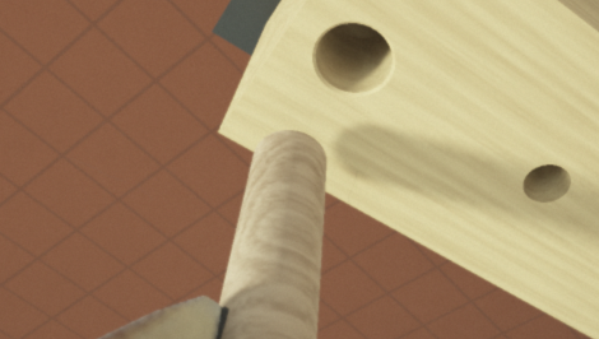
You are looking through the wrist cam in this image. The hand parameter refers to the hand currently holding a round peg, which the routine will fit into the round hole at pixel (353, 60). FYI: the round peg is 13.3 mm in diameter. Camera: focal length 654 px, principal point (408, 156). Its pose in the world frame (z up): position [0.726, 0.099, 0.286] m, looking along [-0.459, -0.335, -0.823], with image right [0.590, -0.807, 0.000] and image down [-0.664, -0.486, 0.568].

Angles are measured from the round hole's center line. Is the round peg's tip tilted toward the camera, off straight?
No.

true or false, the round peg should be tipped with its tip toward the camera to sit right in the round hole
true

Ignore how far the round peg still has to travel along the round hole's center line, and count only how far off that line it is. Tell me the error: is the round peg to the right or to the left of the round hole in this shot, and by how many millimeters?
To the left, 8 millimeters

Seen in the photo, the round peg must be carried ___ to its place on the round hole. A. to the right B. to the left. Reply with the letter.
A

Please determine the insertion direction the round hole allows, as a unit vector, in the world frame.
[0.00, 0.00, -1.00]

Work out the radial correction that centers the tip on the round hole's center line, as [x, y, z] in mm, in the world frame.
[19.2, -0.5, 0.0]

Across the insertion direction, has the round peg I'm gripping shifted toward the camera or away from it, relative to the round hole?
It has shifted away from the camera.

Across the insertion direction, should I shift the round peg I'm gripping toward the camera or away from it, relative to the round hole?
I should shift it toward the camera.

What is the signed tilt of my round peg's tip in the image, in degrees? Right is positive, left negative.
-4°

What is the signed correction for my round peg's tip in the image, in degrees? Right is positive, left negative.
4°
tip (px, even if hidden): (291, 155)
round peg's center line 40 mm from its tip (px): (267, 319)
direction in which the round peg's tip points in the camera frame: [-0.07, -0.55, 0.83]
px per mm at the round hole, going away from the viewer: 5.0
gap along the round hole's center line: 8 mm
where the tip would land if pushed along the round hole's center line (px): (297, 131)
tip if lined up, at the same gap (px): (350, 82)
